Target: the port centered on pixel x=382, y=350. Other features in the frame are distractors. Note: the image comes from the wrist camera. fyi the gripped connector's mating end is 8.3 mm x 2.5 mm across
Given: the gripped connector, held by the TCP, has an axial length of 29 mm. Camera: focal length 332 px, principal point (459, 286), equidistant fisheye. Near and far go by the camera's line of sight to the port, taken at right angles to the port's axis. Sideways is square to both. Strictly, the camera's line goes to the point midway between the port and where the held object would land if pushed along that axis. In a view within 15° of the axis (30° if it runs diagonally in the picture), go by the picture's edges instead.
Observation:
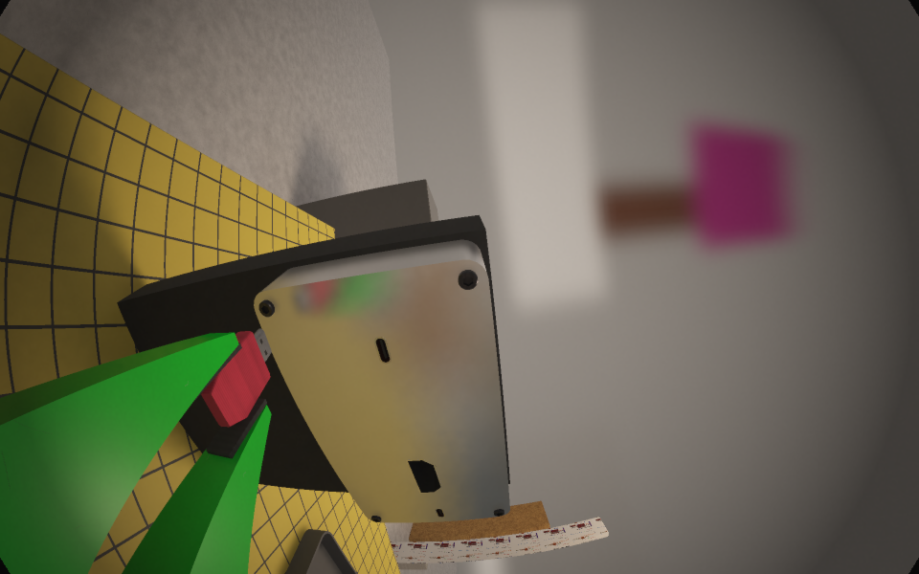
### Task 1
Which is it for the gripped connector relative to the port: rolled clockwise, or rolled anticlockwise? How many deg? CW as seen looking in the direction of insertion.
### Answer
Clockwise, 3°

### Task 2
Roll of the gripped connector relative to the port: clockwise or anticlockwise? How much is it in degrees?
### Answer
Clockwise, 3°

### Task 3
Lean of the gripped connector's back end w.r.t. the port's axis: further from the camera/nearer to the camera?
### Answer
Nearer

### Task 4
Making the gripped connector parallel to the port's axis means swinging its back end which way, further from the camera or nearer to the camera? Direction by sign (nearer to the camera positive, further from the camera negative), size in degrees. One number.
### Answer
-2

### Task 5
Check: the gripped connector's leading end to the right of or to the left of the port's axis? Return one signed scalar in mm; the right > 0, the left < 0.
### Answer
-31.1

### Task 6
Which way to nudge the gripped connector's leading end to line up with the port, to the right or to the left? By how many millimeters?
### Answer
Right, 31.1 mm
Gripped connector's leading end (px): (264, 341)
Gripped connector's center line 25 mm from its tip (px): (224, 397)
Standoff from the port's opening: 12.2 mm
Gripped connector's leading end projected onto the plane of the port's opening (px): (282, 320)
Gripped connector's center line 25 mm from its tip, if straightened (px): (218, 397)
